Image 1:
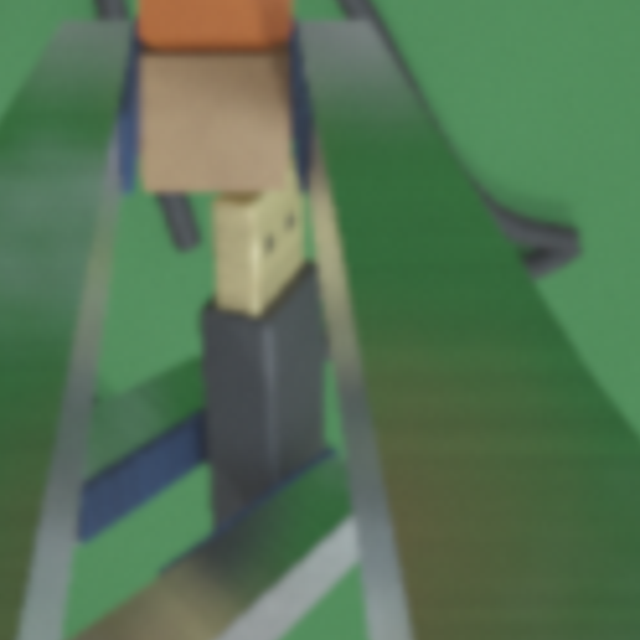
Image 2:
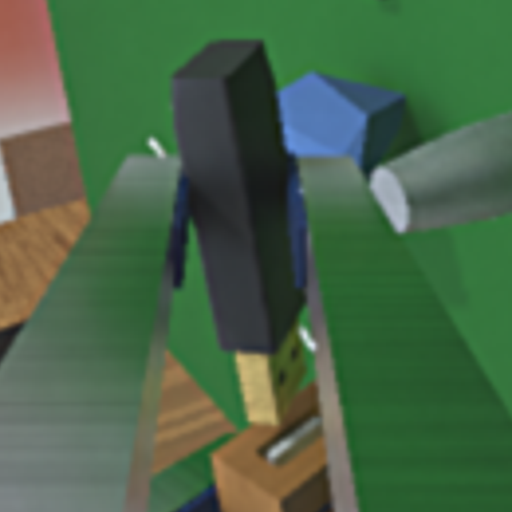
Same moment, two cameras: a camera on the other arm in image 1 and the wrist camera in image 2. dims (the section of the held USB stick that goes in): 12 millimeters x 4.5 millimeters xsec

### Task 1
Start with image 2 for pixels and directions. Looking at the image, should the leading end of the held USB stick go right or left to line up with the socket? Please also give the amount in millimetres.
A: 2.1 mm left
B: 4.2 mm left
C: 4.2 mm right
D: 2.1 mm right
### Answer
D

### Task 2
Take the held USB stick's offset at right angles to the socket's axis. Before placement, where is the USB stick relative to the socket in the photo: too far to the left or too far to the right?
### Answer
It's too far to the left.

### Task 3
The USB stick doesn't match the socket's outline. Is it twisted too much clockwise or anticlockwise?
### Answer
anticlockwise

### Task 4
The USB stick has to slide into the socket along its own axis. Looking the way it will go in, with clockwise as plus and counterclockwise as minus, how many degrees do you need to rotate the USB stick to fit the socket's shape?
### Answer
+26°

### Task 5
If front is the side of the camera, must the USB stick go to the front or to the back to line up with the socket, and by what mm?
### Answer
To the front, 3.8 mm.

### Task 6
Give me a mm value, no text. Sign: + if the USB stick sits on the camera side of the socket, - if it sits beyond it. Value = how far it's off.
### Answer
-3.8

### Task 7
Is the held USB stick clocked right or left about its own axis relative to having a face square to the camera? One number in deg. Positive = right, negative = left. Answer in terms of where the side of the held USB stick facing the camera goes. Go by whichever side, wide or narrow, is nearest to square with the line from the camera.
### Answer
-26

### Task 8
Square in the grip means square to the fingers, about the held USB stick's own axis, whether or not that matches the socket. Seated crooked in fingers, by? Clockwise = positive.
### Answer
+22°

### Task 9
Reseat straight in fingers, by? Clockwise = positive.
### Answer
-22°

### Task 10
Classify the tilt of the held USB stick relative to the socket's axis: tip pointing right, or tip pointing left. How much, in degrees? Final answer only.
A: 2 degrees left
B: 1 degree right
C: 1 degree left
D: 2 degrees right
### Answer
D

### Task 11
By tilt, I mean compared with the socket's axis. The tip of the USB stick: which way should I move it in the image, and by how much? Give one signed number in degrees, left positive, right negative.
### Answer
2°

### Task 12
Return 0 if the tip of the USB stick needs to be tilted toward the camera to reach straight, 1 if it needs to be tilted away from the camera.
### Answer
1

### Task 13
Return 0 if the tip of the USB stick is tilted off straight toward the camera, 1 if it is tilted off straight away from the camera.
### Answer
0

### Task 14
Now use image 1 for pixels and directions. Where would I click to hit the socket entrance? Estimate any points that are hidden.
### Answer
(215, 145)

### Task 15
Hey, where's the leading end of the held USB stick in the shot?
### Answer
(257, 178)

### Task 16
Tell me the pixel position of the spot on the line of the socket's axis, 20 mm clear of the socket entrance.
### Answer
(215, 322)

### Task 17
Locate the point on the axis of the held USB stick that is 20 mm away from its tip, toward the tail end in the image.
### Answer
(264, 350)

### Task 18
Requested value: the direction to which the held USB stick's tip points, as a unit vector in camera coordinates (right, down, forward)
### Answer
[-0.05, -0.95, -0.32]

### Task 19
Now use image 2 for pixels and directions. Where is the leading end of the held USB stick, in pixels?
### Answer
(279, 396)

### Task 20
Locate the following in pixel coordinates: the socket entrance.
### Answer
(299, 434)

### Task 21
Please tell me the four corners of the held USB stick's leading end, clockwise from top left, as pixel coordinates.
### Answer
(278, 369), (308, 372), (279, 426), (248, 422)

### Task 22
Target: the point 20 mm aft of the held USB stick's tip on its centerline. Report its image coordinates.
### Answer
(256, 273)

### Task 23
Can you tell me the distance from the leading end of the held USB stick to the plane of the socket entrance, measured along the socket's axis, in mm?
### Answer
3.9

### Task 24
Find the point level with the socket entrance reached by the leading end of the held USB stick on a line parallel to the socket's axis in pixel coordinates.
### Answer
(282, 418)

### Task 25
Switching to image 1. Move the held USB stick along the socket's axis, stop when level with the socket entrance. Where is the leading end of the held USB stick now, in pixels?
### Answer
(257, 142)

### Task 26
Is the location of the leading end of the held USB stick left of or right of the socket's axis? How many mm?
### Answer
4.2 mm right

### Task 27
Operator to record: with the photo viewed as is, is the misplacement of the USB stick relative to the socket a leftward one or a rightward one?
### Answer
Rightward
